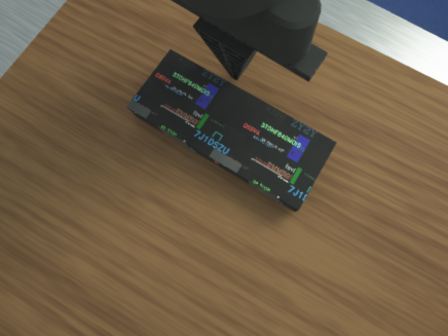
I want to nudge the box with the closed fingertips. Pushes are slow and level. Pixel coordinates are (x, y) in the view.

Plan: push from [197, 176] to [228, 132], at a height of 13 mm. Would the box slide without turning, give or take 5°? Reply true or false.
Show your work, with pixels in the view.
In the view, it goes mostly up.
The center of mass is at [231, 129].
The push's line passes through the center of mass.
Pushing up, through the center of mass, slides it with almost no turn.
Answer: true
